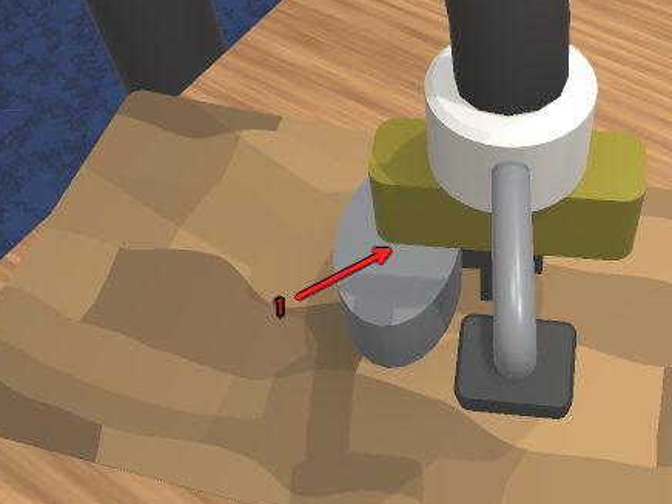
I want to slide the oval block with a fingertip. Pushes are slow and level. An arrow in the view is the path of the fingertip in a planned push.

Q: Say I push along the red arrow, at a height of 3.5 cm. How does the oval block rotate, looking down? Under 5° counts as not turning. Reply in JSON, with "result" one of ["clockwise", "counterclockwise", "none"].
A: {"result": "none"}
